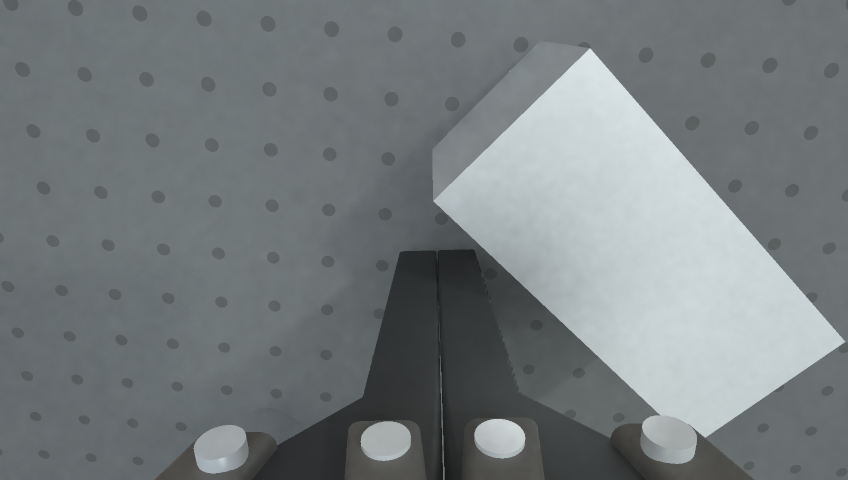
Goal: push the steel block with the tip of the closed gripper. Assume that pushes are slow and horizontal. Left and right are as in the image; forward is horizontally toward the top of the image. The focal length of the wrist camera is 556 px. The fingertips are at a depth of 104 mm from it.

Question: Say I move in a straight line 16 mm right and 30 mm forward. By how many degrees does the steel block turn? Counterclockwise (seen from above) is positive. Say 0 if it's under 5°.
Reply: -41

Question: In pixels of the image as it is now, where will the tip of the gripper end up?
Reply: (534, 144)
